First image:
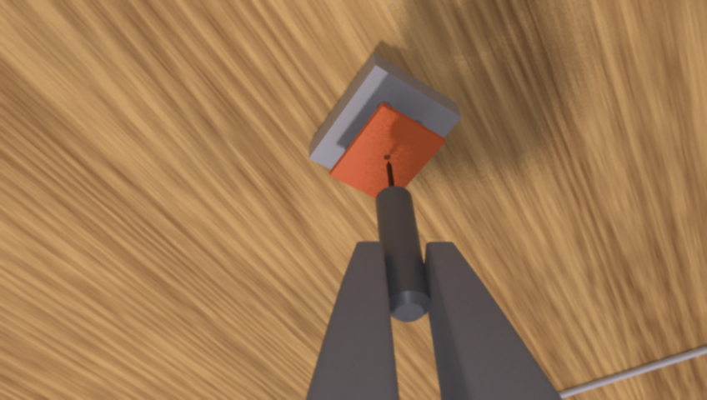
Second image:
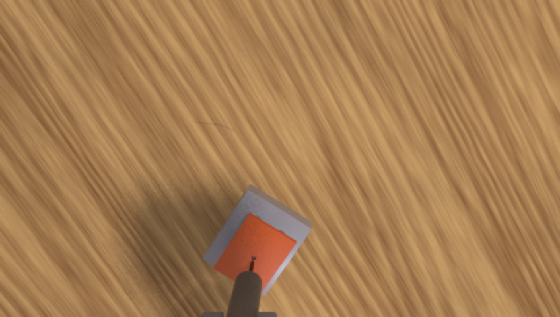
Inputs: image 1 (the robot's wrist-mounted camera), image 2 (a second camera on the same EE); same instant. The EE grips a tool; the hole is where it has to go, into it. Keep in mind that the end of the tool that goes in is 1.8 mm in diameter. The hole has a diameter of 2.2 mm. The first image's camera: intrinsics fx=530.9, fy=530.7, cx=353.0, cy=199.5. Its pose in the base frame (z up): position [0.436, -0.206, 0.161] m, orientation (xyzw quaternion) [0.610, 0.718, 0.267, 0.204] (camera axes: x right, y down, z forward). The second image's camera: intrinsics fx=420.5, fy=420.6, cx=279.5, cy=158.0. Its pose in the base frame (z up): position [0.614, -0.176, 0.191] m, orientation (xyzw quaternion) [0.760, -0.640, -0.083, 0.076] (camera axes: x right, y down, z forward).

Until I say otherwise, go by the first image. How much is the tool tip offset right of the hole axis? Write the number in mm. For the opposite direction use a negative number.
0
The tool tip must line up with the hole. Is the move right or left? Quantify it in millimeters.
0 mm
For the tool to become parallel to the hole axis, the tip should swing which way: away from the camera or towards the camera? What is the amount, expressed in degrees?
0°
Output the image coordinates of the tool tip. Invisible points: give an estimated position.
(388,161)
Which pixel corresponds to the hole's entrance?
(387,157)
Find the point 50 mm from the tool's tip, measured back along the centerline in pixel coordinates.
(404,279)
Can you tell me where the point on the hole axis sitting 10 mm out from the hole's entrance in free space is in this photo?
(389,175)
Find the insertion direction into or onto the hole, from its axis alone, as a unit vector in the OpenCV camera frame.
[-0.03, -0.63, 0.77]
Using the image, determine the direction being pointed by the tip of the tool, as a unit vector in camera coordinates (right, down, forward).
[-0.03, -0.63, 0.77]
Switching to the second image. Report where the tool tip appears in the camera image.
(253,260)
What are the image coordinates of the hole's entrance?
(253,257)
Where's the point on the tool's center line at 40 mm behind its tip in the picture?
(242,314)
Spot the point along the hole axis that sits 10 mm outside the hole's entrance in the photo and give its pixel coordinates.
(251,268)
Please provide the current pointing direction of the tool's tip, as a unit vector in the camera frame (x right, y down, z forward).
[0.03, -0.22, 0.97]
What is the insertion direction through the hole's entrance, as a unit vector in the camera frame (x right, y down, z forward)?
[0.03, -0.22, 0.97]
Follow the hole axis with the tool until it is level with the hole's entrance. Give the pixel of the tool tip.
(253,257)
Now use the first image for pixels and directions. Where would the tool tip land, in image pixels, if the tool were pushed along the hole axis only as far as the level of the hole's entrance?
(387,157)
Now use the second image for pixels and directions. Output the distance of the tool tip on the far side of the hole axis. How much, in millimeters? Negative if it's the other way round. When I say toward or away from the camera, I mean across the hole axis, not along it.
0
